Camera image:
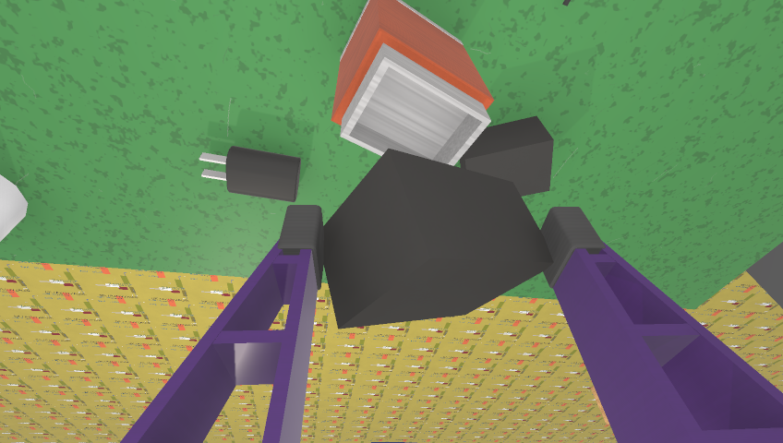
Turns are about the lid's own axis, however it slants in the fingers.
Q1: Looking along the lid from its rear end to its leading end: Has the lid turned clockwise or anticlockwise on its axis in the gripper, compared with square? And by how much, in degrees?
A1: clockwise, 32°

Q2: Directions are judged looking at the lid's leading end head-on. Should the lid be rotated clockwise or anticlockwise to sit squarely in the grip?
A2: clockwise

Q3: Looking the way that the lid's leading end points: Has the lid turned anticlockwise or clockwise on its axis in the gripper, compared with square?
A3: clockwise
